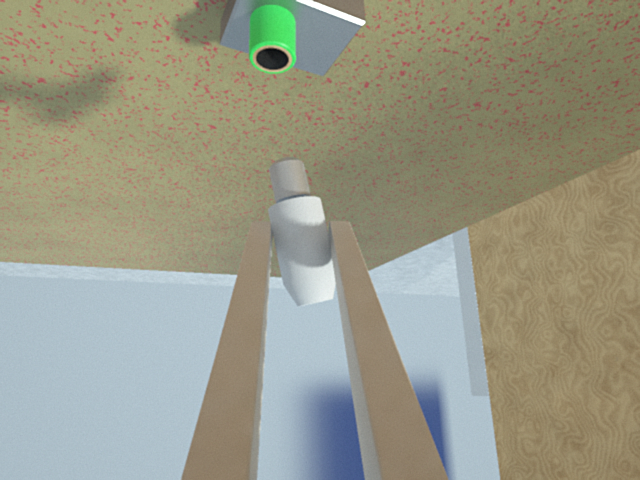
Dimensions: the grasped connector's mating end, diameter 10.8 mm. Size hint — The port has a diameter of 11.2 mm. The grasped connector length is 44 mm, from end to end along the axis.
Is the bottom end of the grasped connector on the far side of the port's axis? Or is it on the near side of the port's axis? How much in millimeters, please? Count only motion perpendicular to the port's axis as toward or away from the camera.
near side, 2.2 mm
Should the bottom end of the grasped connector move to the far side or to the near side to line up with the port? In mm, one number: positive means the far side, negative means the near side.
2.2
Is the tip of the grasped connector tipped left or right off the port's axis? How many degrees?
left, 11°
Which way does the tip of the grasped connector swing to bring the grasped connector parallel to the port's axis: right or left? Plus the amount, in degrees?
right, 11°
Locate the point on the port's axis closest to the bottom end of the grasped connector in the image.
[271, 164]
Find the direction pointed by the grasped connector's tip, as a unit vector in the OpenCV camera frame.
[-0.21, -0.96, 0.16]
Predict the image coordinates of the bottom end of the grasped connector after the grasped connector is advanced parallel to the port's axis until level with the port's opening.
[284, 55]
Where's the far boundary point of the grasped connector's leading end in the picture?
[284, 166]
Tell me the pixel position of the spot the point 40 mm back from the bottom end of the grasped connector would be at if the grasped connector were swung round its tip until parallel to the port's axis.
[285, 290]
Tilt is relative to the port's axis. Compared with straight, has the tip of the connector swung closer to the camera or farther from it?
closer
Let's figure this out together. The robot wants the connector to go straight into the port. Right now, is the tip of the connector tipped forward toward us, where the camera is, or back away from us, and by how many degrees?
Forward toward us, 6 degrees.
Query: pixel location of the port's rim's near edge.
[272, 47]
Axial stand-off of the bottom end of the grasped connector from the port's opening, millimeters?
39.3 mm
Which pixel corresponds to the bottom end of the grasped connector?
[285, 161]
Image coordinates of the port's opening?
[272, 59]
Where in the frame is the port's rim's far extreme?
[272, 70]
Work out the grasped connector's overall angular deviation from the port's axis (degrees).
13°
